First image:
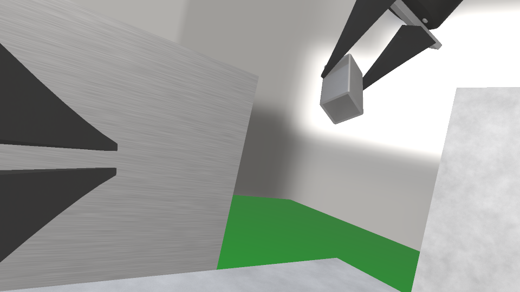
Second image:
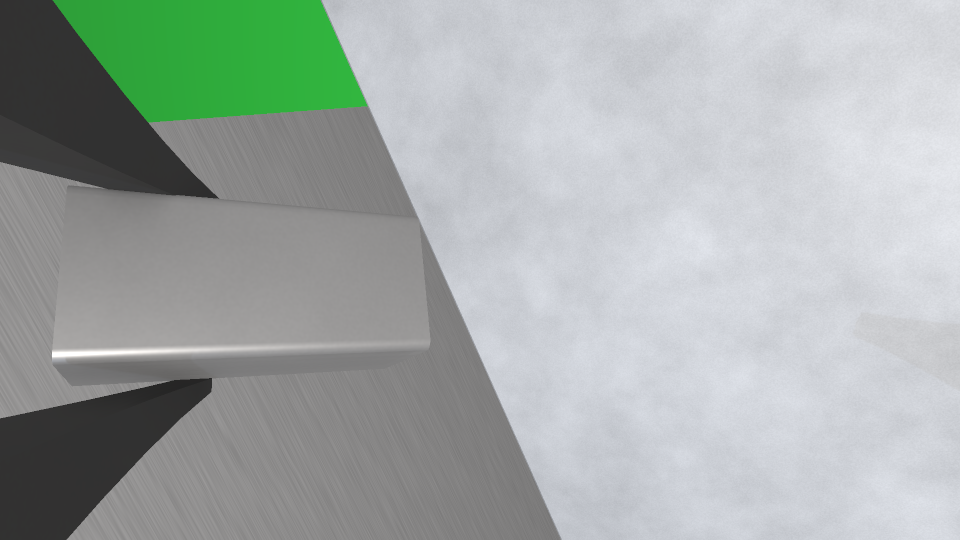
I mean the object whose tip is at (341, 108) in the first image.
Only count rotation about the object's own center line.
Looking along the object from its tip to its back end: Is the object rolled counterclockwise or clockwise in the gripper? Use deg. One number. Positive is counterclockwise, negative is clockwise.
-15
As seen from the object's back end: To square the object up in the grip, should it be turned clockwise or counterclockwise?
clockwise
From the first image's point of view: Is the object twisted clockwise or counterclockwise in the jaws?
clockwise
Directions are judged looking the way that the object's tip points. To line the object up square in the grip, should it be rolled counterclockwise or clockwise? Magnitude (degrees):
clockwise, 15°
